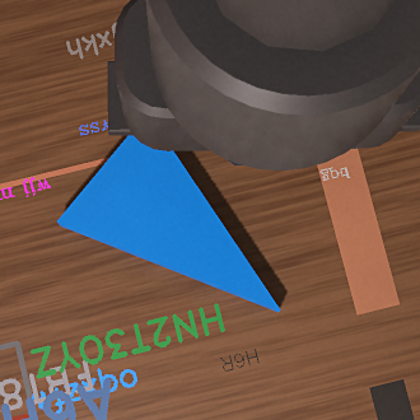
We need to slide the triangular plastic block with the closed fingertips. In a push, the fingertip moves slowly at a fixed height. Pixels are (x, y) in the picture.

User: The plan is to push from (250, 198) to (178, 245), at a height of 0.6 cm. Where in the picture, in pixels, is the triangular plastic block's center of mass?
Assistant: (161, 216)

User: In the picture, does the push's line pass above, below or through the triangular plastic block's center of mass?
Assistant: Below it

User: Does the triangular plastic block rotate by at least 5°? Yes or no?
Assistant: Yes
